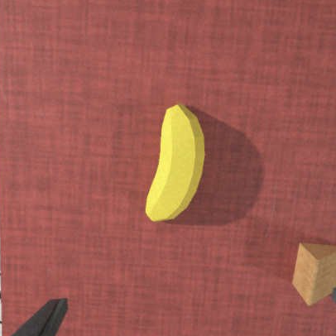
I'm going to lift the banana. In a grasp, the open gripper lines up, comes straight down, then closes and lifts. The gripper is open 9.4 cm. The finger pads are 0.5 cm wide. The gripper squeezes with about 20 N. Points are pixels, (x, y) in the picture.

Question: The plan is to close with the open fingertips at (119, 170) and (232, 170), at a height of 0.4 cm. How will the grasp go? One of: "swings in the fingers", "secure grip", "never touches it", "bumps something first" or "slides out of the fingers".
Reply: secure grip
